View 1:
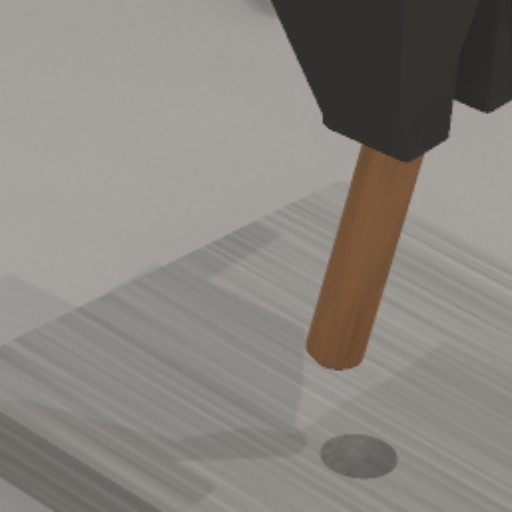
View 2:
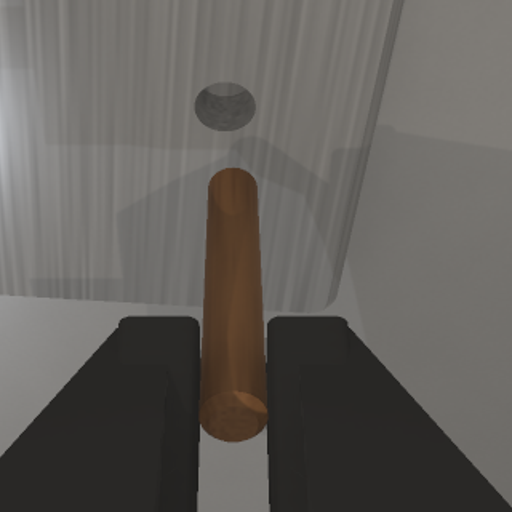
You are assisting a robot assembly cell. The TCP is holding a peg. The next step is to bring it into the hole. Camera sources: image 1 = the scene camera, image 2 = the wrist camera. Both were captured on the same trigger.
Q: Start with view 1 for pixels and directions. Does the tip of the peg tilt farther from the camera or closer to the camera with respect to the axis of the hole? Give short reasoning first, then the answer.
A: If it were straight, the peg would be seen about 57° from end-on
It's seen about 52° from end-on
Its back end leans 57 - 52 = 5° closer to the camera, so its tip points farther from the camera
Final answer: farther
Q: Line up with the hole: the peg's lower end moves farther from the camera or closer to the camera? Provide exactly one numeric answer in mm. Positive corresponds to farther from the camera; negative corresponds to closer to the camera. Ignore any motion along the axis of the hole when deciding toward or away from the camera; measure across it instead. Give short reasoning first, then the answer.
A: View 1: tip at (332, 356), hole at (358, 456)
View 2: tip at (232, 185), hole at (225, 107)
Let g be the gap along the axis, d the offset away from view 1's camera, and s the offset to the right in view 1
s ≈ -3.8 mm
In view 1 it looks 9.8 mm out along the axis: 0.83 g + 0.57 d = 9.8
In view 2 it looks 1.1 mm across the axis (right is positive): -0.83 d - 0.56 s = 1.1
Solving: g = 11.0 mm, d = 1.2 mm
Final answer: -1.2
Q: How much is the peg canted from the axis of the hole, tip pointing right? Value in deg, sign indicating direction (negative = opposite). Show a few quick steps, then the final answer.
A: Tip at (332, 356)
20 mm back along its center line: (377, 203)
If it were straight, that would be at (351, 188)
The difference has a component of 27.6 px right
At about 10.09 px/mm, that's 27.6 / 10.09 = 2.7 mm
Its back end leans asin(2.7 / 20) = 8° that way, so its tip points left
Final answer: -8
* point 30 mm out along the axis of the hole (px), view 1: (387, 208)
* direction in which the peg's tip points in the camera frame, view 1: [-0.19, 0.76, 0.62]
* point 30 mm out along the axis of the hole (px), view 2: (223, 274)
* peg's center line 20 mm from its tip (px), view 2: (233, 284)
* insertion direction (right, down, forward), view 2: [0.00, -0.61, 0.79]
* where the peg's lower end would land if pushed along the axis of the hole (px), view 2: (232, 130)
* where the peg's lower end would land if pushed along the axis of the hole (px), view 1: (323, 445)
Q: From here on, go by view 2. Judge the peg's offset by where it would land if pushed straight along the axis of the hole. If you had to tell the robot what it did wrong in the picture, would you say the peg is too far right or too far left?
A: I'd say it's too far right.
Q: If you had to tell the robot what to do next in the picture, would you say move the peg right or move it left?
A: I'd say move it left.
